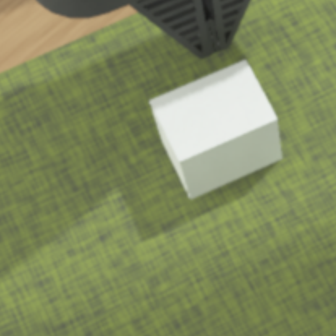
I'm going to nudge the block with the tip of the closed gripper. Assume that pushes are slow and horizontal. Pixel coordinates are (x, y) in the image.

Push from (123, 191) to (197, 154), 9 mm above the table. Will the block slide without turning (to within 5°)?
Yes
